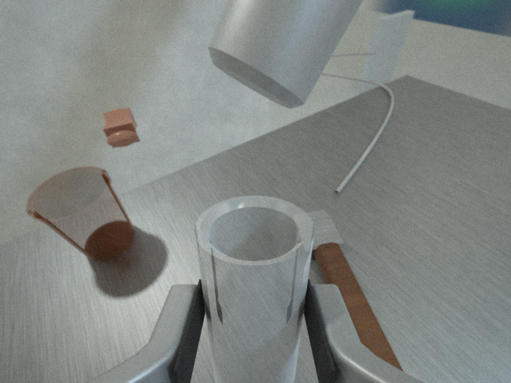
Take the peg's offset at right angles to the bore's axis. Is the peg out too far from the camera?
Yes
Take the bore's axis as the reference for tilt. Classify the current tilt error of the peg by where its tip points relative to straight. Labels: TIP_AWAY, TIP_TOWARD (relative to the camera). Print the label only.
TIP_TOWARD
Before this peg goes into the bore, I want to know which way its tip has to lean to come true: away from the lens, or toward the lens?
Away from the lens
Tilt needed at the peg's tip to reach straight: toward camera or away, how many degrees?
Away, 9°
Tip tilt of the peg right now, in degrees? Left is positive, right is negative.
+28°
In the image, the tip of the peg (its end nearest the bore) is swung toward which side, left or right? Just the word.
left
